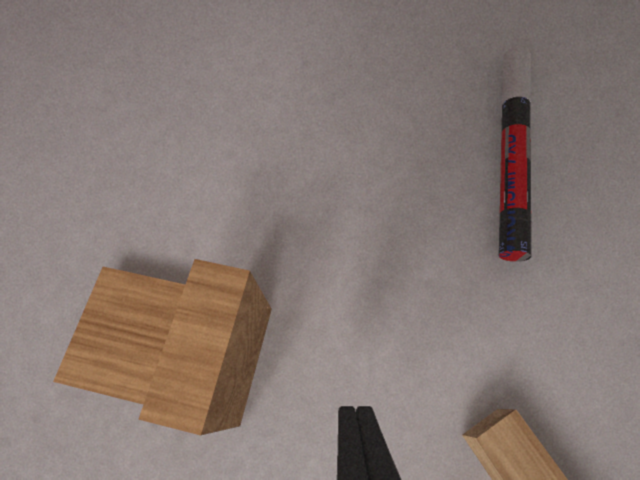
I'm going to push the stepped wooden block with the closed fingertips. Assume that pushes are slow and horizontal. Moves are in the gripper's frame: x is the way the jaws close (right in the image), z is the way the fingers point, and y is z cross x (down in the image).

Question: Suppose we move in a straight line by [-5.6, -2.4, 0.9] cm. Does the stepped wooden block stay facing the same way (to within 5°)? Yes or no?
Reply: Yes
